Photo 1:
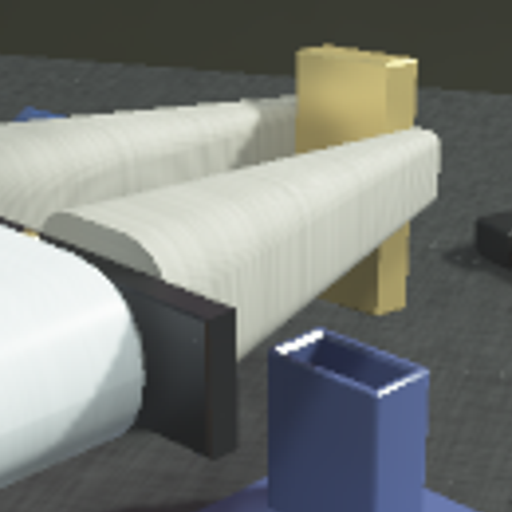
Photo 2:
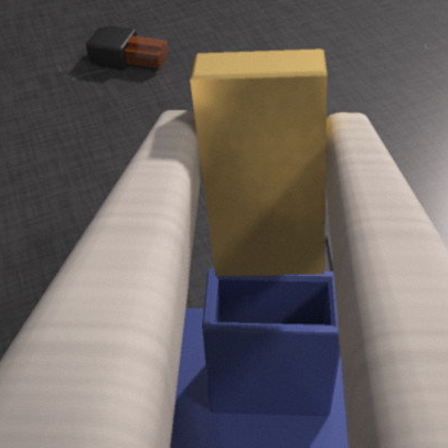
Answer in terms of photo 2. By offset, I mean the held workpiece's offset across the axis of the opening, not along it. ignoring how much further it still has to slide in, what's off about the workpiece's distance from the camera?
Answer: it's too far
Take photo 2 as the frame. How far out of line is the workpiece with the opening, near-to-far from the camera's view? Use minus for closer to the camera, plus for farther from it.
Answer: +1 mm
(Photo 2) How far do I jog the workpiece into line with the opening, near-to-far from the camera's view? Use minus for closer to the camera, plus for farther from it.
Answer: -1 mm
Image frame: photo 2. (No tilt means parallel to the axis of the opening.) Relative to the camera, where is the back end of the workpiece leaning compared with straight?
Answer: Away from the camera
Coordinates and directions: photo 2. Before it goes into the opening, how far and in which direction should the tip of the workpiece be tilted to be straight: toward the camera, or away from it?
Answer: 5° away from the camera
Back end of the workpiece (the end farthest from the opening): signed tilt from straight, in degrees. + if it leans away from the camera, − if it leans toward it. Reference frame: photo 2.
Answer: 5°
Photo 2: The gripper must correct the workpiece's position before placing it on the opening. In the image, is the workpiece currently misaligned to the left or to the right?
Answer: To the left
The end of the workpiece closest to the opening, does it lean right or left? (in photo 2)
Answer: It leans right.
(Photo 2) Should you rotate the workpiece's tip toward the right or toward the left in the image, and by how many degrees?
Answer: Toward the left, 3°
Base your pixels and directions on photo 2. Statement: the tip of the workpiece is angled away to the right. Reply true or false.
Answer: true
